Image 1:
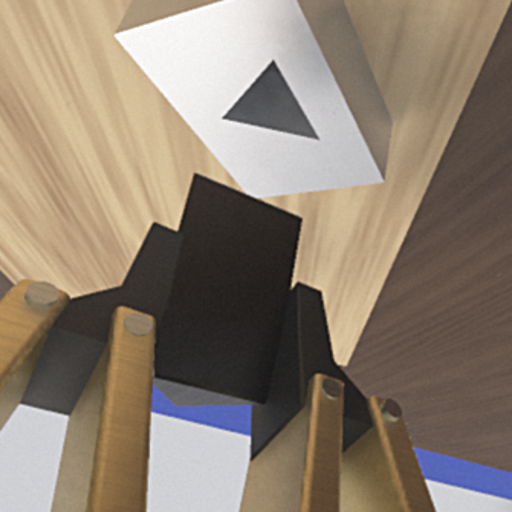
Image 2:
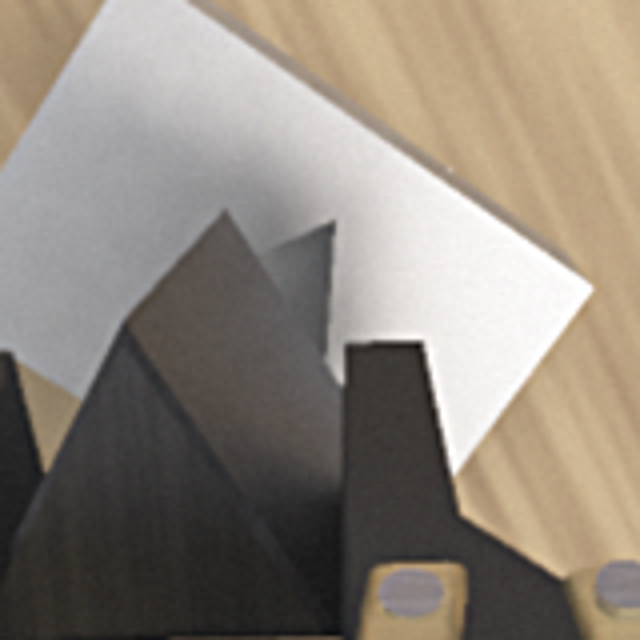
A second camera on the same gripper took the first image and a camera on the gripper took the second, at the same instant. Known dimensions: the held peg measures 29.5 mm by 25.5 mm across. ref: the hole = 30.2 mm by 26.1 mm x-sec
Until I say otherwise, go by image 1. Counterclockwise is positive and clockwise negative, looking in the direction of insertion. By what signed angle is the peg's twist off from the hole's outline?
+36°
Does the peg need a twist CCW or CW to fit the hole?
It needs a 36° twist CW.
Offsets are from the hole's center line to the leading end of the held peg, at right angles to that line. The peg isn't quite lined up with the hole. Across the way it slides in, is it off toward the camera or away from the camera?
away
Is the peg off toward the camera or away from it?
away
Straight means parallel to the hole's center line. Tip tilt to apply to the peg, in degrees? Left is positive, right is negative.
-3°
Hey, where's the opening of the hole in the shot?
(271,108)
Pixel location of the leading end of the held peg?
(238,208)
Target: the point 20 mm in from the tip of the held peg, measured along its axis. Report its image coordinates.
(223,276)
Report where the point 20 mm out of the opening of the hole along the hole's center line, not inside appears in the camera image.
(255,163)
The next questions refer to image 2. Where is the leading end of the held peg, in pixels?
(236,363)
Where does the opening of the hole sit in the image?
(261,327)
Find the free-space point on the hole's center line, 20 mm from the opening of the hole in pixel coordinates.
(248,367)
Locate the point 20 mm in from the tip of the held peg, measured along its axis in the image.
(206,421)
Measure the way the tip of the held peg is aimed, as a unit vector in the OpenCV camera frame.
[-0.02, -0.31, 0.95]
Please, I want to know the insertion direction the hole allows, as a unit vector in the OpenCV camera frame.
[-0.07, -0.29, 0.95]
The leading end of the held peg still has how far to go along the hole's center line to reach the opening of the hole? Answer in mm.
33 mm
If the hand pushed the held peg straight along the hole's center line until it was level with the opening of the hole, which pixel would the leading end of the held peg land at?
(261,298)
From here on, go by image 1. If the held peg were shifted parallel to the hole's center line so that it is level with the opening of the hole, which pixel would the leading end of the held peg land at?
(265,115)
